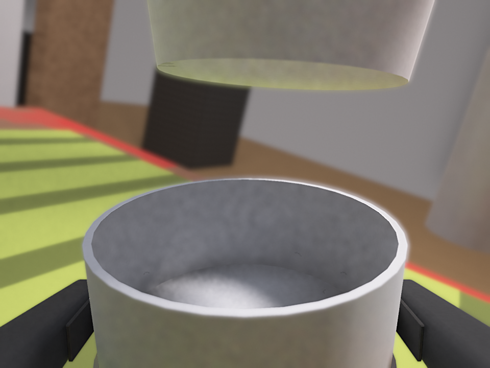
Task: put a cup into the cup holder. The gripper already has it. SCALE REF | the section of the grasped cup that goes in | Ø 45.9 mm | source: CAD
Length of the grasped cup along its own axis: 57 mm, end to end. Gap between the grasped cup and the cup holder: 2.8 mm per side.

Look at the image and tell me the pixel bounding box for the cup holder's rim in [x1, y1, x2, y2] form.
[91, 179, 398, 307]
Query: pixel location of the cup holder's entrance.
[245, 221]
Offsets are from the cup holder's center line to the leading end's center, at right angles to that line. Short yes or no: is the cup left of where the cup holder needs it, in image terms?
No
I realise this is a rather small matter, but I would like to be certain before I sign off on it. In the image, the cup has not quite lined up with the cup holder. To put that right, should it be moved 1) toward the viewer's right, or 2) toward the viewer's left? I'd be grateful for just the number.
2
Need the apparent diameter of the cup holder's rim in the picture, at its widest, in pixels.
306 px
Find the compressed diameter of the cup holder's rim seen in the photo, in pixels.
129 px
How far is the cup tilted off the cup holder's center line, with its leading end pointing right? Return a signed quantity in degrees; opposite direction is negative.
-3
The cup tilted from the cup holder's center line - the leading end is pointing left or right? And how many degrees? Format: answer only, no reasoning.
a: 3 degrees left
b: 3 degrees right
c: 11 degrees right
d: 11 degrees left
a
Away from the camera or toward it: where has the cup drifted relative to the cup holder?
Away from it
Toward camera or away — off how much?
13 mm away from the camera.
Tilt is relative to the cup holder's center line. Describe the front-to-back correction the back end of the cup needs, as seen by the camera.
Leaning toward the camera
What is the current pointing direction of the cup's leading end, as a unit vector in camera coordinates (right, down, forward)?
[-0.07, 0.98, 0.16]
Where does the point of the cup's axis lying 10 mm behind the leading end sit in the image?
[284, 23]
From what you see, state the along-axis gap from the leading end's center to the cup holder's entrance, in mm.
24 mm
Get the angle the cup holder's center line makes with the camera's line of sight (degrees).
67 degrees
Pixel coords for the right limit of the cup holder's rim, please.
[390, 224]
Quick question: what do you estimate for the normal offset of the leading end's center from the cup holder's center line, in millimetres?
14 mm
